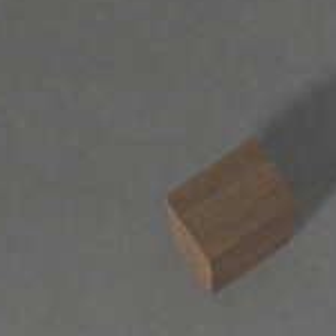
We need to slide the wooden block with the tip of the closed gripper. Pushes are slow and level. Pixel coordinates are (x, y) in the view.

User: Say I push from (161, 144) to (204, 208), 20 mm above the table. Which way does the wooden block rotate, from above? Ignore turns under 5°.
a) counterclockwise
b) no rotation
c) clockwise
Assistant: a
